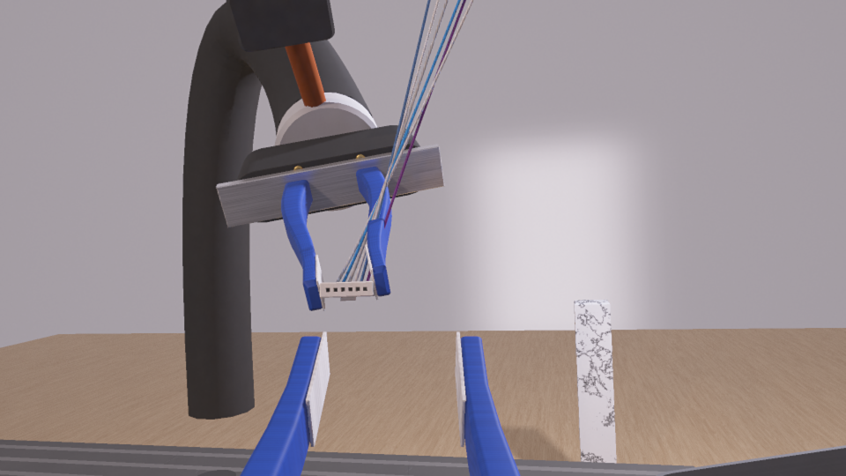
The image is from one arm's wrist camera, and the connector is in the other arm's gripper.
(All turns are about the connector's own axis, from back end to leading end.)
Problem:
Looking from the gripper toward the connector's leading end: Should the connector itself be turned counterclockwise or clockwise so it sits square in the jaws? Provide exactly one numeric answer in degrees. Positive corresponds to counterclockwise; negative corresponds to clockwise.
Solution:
-10
